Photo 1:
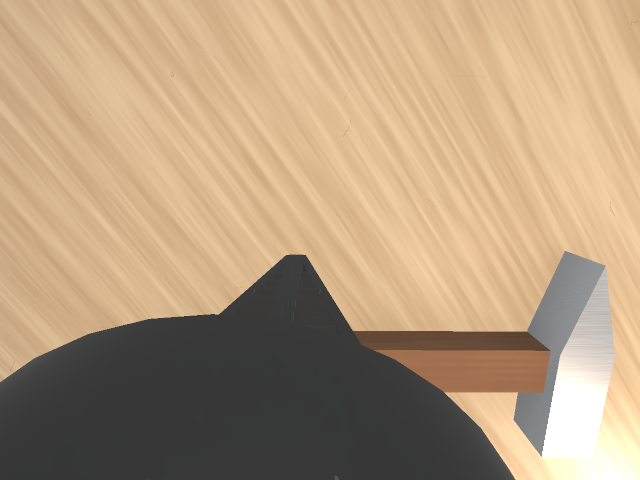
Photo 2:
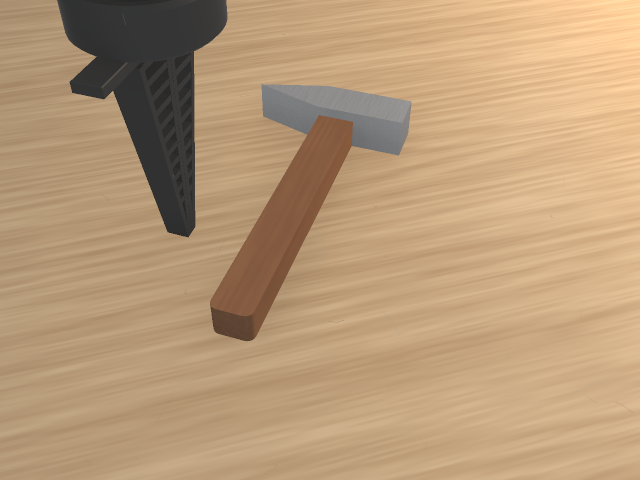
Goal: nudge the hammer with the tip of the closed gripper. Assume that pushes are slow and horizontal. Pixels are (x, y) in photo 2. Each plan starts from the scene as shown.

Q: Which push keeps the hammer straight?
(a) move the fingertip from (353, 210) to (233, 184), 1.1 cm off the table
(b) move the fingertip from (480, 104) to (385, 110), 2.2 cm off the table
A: (b)

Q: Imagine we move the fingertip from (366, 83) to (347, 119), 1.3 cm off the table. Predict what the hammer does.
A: It slides along with almost no turn.

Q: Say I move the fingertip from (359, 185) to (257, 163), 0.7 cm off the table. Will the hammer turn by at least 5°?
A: Yes.

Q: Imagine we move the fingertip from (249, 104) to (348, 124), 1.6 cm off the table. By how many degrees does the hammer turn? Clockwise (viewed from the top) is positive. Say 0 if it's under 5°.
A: 0

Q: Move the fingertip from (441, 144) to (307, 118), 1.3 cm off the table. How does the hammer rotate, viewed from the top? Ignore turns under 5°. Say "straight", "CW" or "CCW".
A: straight

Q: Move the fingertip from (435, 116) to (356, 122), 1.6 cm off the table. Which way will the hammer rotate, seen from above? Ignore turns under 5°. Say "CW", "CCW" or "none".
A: none
